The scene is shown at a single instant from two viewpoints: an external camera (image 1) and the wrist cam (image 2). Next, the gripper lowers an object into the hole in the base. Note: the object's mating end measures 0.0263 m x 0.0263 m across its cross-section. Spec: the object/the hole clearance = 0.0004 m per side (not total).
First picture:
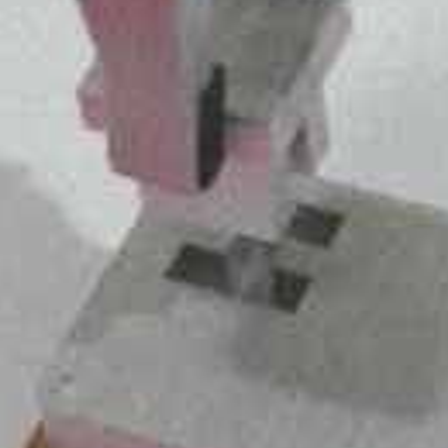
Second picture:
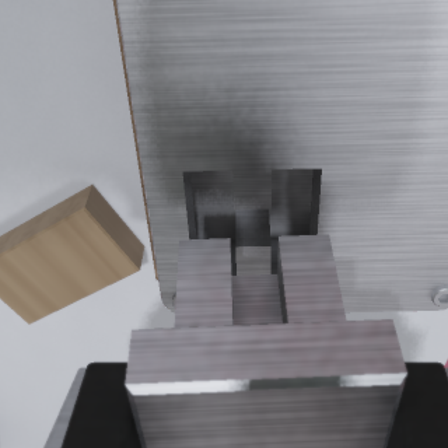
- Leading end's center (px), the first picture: (239, 178)
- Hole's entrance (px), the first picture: (255, 245)
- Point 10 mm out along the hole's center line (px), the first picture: (252, 209)
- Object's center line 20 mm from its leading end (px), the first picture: (225, 101)
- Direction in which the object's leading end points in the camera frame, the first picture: [0.09, 0.69, 0.72]
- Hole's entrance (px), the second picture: (253, 228)
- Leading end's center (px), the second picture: (254, 291)
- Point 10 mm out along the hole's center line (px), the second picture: (253, 257)
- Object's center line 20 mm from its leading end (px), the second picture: (260, 373)
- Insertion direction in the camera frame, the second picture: [0.00, -0.69, 0.73]
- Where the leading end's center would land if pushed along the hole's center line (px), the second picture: (253, 236)
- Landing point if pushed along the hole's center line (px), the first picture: (245, 242)
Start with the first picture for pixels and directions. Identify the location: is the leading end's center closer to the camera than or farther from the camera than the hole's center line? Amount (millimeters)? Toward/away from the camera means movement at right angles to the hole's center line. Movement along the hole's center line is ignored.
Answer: 1 mm farther
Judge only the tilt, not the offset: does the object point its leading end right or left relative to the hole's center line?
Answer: Right
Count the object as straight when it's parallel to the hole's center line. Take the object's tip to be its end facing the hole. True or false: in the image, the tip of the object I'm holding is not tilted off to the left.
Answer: True
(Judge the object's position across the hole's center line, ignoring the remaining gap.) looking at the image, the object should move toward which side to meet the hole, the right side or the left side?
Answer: the right side
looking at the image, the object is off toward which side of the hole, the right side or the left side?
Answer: the left side
